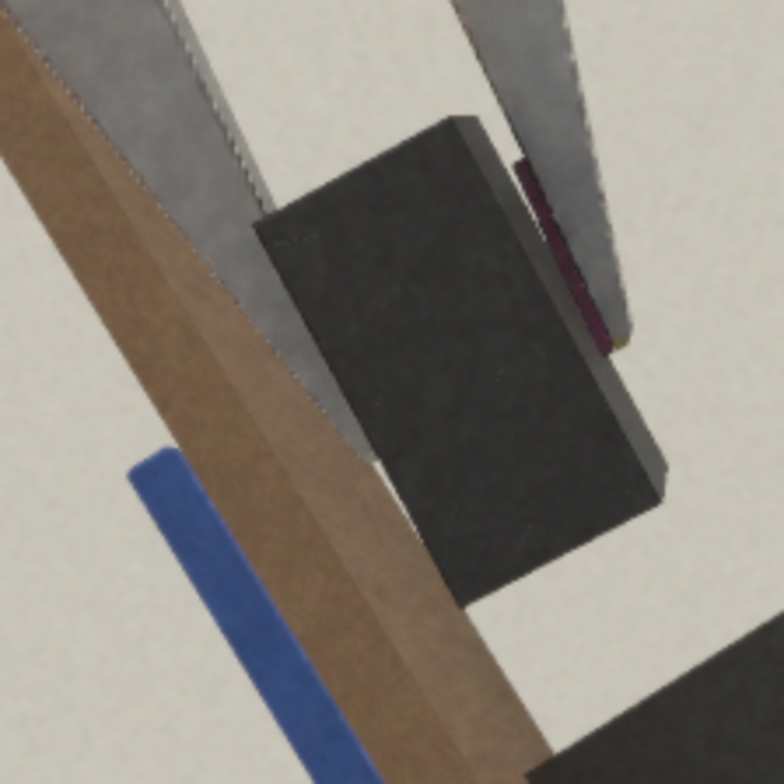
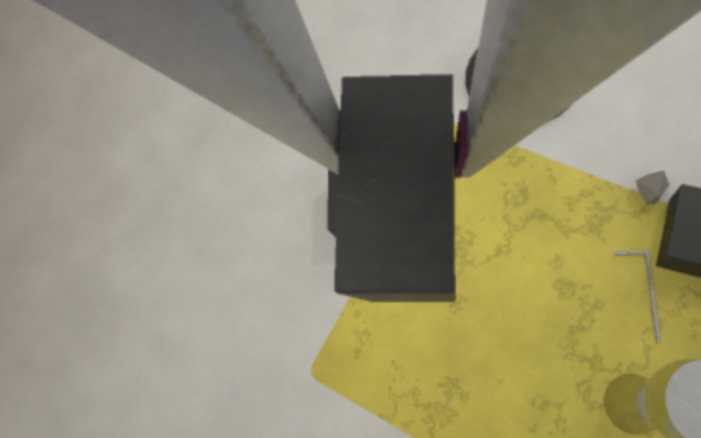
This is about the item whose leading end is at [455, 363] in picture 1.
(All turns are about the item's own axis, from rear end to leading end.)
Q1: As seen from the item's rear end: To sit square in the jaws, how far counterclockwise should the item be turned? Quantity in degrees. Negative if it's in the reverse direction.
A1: 3

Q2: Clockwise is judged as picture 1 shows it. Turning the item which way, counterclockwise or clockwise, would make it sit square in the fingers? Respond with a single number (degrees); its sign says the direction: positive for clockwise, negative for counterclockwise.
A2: 3

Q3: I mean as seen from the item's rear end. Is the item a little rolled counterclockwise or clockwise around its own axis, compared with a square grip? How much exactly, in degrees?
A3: clockwise, 3 degrees
